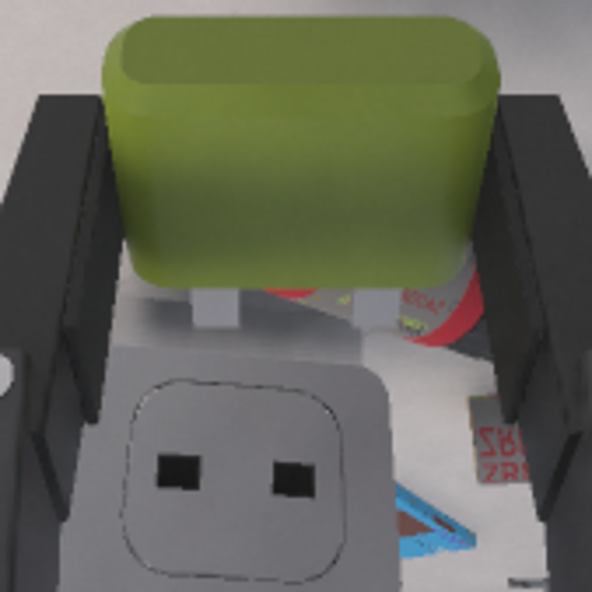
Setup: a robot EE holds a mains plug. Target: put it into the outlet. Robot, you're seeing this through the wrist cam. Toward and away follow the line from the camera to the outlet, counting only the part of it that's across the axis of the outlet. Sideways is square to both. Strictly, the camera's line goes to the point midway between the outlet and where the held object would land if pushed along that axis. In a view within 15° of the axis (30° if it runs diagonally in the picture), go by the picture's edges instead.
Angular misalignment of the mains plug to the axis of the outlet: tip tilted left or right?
Right
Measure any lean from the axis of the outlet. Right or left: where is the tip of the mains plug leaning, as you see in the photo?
right
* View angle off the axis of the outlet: 19 degrees
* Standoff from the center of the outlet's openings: 71 mm
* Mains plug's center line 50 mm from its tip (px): (300, 73)
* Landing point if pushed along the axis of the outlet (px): (223, 481)
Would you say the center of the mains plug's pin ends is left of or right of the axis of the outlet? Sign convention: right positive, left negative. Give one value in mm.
-2
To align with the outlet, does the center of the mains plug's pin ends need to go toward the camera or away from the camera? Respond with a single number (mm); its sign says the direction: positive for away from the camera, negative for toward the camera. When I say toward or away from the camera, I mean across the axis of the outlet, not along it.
+2
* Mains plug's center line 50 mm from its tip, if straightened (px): (383, 113)
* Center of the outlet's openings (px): (236, 475)
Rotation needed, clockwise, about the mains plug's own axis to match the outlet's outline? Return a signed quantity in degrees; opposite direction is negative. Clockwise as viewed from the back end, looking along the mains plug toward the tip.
0
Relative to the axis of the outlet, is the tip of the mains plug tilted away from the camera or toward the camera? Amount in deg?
Toward, 1 degree
